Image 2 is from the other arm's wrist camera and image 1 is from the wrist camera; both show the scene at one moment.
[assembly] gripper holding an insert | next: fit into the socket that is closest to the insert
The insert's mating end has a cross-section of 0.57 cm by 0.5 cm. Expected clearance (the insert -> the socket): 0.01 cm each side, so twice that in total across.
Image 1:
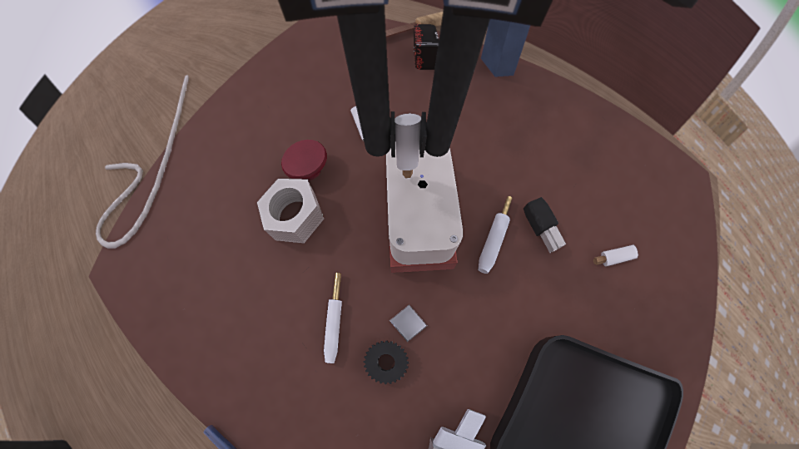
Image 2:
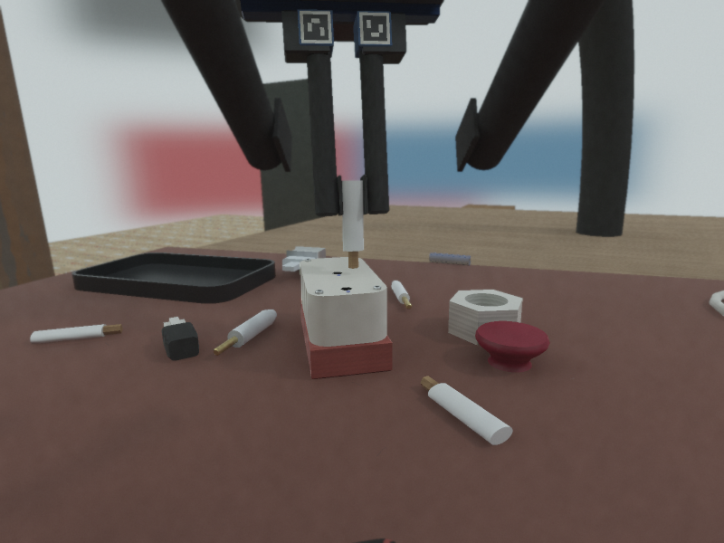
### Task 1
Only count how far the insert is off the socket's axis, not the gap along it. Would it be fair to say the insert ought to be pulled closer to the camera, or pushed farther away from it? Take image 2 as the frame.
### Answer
pushed

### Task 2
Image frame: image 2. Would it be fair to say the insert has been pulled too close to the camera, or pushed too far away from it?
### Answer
pulled

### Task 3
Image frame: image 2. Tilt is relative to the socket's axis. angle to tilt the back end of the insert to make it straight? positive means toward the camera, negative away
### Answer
+2°

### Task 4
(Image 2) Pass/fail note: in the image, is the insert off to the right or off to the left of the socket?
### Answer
Off to the right

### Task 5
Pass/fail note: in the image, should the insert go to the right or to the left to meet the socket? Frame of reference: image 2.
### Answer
To the left

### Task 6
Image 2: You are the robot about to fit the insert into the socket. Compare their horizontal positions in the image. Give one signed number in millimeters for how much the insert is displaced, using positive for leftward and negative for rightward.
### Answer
-8.9 mm
